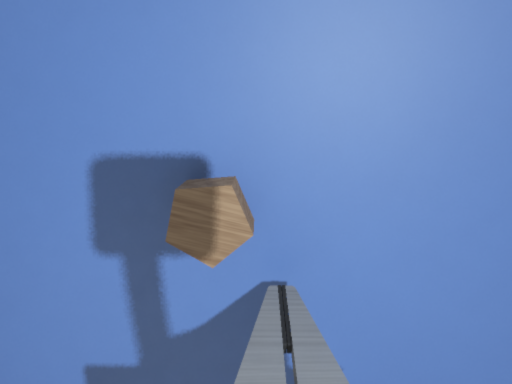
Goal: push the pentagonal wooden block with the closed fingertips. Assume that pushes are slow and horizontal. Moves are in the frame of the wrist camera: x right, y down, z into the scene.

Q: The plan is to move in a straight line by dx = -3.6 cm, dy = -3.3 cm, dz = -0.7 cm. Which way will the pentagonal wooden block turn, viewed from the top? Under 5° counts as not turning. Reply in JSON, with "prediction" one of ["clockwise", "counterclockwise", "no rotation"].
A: {"prediction": "clockwise"}
